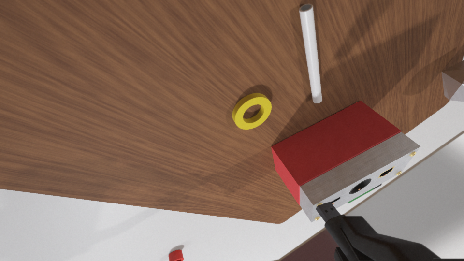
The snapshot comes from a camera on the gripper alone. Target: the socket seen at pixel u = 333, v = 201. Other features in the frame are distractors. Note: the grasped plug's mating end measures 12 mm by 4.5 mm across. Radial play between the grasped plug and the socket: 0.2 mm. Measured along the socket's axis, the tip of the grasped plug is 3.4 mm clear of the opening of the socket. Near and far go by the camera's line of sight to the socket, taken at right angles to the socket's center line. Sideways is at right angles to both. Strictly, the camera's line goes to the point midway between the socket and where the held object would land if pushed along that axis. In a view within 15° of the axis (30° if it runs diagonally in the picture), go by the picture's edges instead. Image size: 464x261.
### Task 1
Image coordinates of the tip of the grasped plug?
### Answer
(322, 205)

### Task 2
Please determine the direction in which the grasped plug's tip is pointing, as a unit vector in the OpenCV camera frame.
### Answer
[-0.37, -0.61, 0.70]

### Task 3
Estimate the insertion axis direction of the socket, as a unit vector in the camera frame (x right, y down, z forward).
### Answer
[-0.38, -0.66, 0.65]

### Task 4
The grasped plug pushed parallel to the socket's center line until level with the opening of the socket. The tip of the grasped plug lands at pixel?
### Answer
(319, 201)

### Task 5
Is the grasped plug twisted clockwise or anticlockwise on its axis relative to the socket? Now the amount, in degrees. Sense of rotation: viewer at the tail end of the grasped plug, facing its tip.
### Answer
Unclear from this view: probably between 43° clockwise and 14° clockwise. I'd look again from closer, or from another side.

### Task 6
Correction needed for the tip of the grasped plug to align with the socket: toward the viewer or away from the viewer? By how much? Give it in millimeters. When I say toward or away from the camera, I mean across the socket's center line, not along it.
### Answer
Can't tell exactly from this view: somewhere between 20.0 mm away and 34.0 mm away. I'd look again from closer, or from another side.
